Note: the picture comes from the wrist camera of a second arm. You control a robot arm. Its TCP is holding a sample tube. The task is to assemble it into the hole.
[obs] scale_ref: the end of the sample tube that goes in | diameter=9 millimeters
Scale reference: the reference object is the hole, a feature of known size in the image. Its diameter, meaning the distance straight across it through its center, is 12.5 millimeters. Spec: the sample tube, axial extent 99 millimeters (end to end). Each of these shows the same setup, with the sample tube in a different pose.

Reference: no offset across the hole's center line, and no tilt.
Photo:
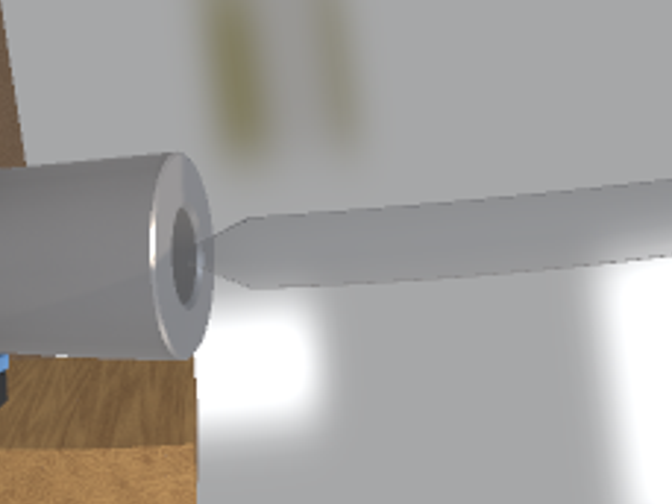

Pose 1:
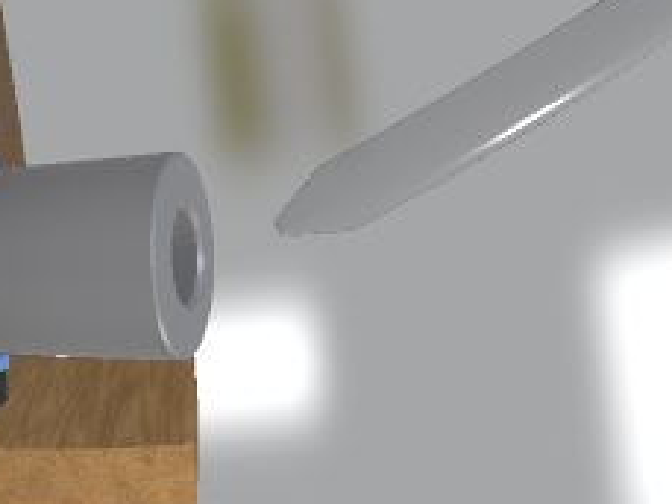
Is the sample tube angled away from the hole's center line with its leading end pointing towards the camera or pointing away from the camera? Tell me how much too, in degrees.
towards, 2 degrees
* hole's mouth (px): (188, 255)
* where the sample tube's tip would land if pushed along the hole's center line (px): (188, 233)
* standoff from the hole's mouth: 12 mm

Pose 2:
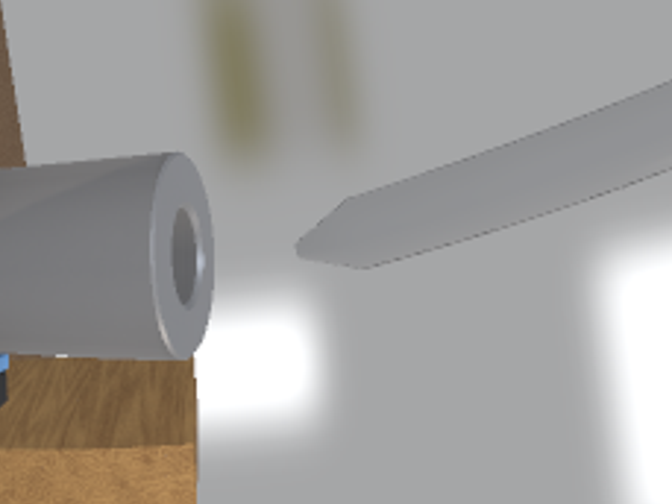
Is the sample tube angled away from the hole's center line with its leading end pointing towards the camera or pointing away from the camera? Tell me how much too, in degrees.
away, 14 degrees
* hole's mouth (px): (188, 255)
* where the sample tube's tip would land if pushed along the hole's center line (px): (195, 255)
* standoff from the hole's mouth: 14 mm

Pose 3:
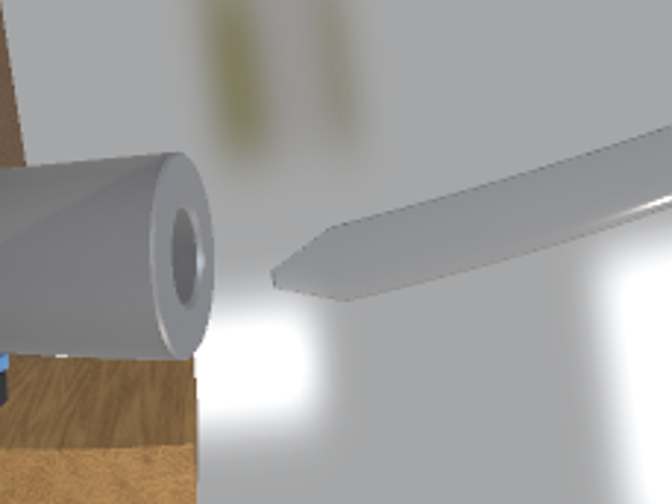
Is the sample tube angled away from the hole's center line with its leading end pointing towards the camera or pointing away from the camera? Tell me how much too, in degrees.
0 degrees
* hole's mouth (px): (188, 255)
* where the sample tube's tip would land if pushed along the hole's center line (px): (182, 282)
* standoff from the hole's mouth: 12 mm
